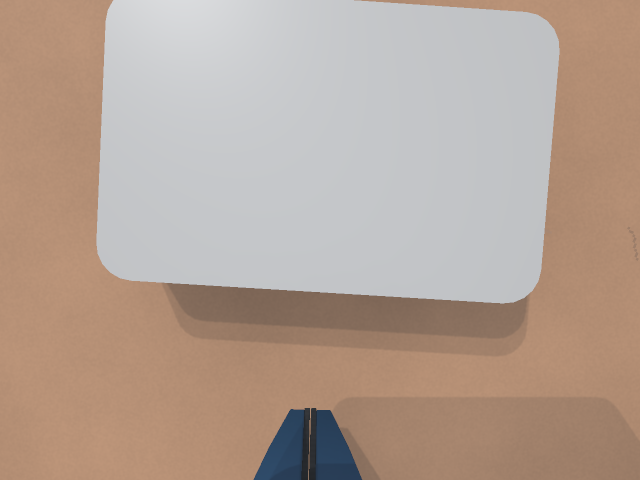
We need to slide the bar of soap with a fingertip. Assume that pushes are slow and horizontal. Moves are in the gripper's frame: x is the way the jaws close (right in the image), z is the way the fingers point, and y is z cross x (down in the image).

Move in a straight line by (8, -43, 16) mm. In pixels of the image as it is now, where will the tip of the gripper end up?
(351, 216)

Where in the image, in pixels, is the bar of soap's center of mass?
(325, 156)

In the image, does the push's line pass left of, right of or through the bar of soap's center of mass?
Right of it

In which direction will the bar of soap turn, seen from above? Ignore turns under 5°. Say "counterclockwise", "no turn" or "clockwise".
counterclockwise

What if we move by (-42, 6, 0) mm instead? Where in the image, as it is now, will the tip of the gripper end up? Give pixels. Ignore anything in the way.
(120, 442)
